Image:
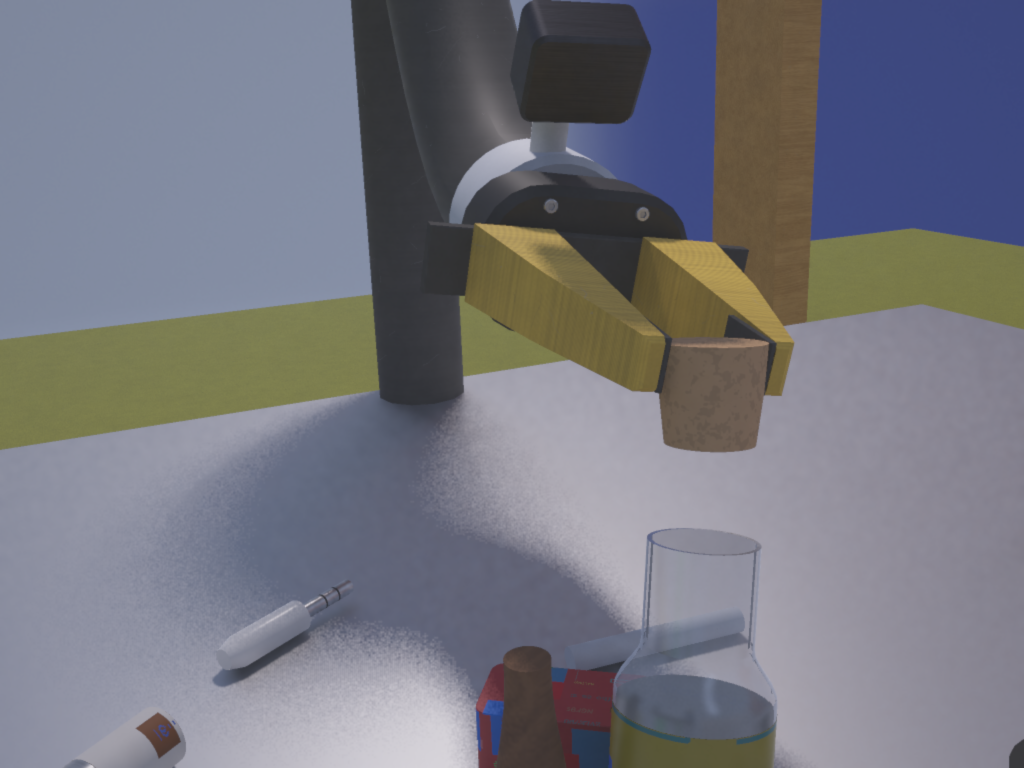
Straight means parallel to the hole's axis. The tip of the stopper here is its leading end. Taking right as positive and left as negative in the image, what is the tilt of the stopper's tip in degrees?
2°

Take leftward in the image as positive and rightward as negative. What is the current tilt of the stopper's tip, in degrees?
-2°

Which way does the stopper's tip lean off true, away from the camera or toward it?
Away

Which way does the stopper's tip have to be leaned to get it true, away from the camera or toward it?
Toward

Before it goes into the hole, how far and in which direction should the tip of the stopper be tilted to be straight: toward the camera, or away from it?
3° toward the camera
